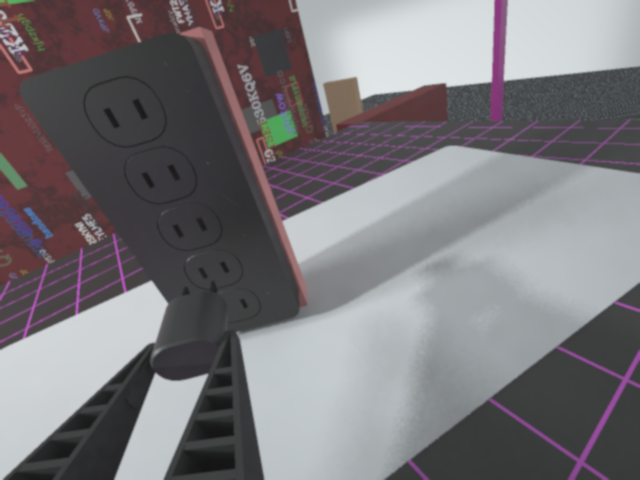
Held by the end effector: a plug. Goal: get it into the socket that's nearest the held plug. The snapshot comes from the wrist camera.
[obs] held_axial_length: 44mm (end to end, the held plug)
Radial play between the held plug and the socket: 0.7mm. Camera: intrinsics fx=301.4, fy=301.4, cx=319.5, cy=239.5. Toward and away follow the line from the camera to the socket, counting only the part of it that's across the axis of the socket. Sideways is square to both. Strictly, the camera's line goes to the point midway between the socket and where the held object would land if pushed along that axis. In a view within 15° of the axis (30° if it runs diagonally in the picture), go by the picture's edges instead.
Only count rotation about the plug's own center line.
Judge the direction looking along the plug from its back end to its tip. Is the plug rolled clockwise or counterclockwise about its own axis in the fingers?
clockwise
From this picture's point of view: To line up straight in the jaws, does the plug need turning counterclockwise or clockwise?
counterclockwise
